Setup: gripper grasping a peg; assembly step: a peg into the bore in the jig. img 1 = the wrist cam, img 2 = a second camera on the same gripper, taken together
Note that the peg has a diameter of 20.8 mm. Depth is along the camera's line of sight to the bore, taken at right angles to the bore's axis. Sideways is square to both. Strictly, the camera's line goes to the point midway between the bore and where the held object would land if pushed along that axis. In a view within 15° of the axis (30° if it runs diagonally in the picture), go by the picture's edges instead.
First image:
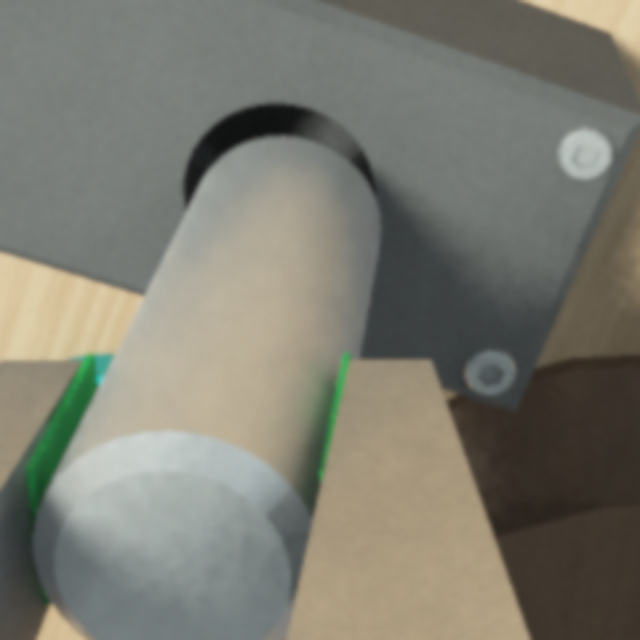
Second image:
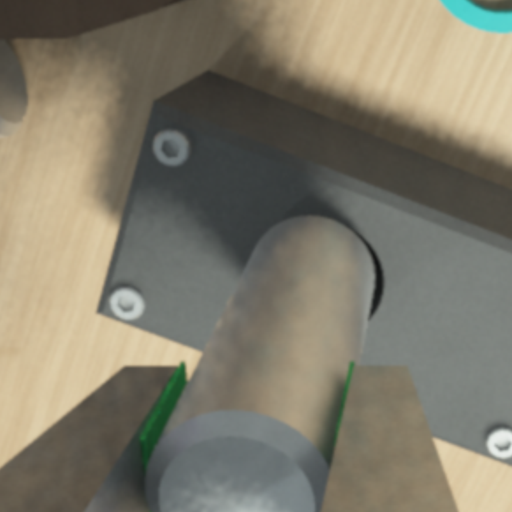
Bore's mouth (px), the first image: [279, 193]
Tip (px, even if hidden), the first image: [288, 219]
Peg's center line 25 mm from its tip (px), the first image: [257, 314]
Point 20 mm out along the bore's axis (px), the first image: [266, 269]
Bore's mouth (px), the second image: [322, 280]
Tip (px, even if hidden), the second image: [313, 270]
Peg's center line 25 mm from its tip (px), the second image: [293, 333]
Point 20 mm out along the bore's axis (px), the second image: [300, 324]
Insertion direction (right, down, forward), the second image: [0.05, -0.37, 0.93]
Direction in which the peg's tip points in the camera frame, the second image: [0.00, -0.40, 0.92]
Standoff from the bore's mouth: 2.0 mm
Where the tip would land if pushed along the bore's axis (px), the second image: [315, 267]
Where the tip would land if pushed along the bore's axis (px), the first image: [290, 212]

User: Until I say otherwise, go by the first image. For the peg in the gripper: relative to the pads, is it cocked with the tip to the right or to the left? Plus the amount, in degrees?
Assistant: 0.0°

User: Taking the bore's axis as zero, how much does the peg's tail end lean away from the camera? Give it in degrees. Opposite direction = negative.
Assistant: -1.2

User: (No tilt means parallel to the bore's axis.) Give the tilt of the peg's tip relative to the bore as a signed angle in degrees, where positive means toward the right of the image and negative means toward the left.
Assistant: +3.4°

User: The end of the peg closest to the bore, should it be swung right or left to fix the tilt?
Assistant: It should be swung left.

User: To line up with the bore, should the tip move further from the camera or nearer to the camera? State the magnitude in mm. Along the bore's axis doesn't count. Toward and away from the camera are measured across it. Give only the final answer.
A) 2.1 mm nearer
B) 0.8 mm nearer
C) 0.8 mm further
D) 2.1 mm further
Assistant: A
